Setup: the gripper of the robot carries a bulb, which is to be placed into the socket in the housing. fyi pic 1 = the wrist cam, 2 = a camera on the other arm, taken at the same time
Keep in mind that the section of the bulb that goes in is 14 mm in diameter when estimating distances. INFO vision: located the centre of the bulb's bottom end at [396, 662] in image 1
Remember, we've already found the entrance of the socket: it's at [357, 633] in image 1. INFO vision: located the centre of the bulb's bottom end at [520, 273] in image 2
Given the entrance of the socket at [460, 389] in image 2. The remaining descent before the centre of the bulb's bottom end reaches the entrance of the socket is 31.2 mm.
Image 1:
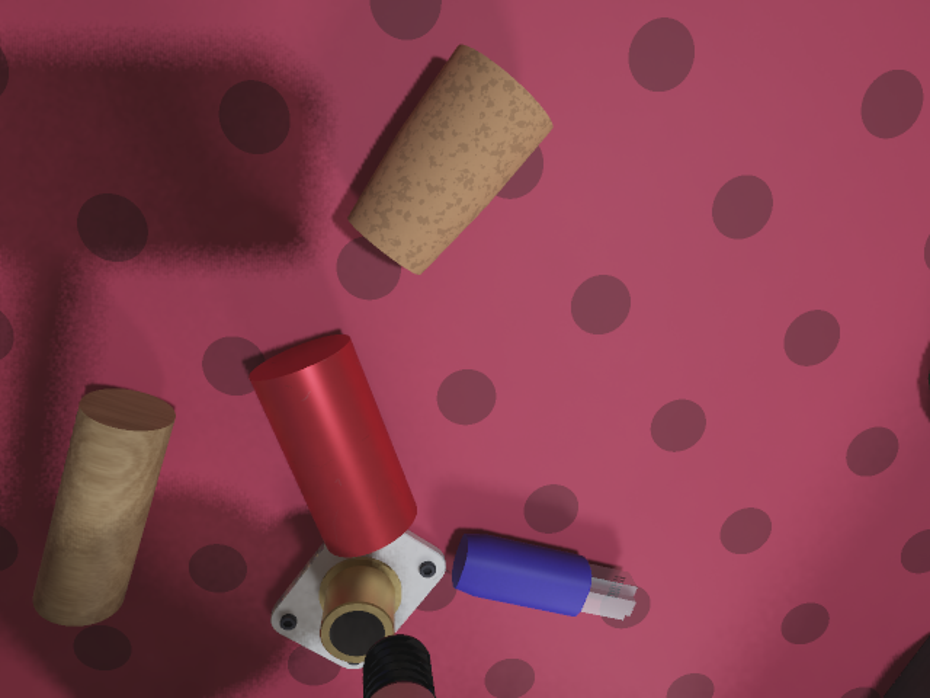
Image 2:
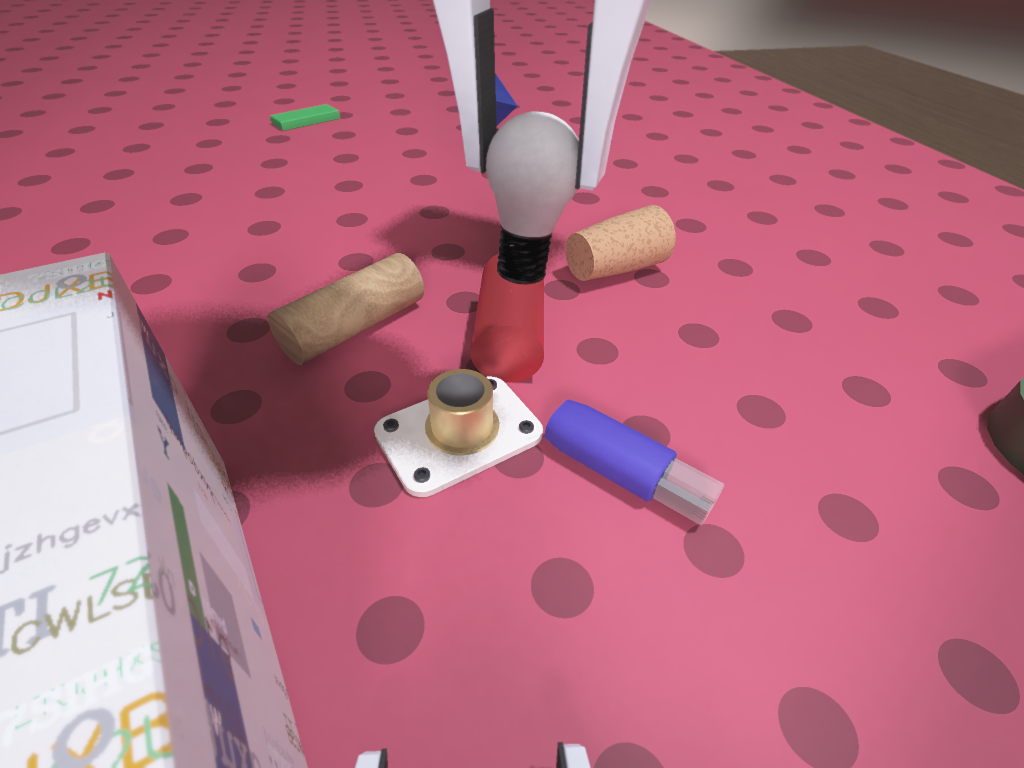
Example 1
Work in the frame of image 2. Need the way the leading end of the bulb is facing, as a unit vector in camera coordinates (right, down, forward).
[-0.11, 0.76, 0.64]

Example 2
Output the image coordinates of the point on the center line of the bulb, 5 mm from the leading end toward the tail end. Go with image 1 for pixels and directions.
[398, 679]

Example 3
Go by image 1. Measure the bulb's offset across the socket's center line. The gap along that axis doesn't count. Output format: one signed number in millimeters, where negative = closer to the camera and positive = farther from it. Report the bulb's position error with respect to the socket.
-20.6

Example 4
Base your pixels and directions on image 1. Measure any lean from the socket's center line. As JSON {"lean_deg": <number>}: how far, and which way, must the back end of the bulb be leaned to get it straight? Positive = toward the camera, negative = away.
{"lean_deg": -5}

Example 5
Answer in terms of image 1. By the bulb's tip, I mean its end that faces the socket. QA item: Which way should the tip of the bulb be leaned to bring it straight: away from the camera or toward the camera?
The tip should be leaned 5° toward the camera.

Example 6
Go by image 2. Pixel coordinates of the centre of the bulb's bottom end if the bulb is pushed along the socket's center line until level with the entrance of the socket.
[517, 358]

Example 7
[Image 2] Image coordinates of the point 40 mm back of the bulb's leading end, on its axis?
[541, 117]

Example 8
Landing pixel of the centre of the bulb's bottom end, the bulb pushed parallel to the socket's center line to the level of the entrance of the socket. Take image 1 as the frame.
[397, 566]

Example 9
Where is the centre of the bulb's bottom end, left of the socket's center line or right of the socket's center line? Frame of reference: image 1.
right

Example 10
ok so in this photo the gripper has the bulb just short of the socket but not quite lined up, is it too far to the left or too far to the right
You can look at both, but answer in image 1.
too far to the right

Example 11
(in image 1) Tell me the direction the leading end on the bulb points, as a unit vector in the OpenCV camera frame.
[-0.14, -0.20, 0.97]

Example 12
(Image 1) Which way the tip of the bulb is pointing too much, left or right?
It points too much to the left.

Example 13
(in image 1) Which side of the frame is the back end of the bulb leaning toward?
Right

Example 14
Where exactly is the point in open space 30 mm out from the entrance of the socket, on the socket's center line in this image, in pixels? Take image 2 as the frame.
[455, 306]
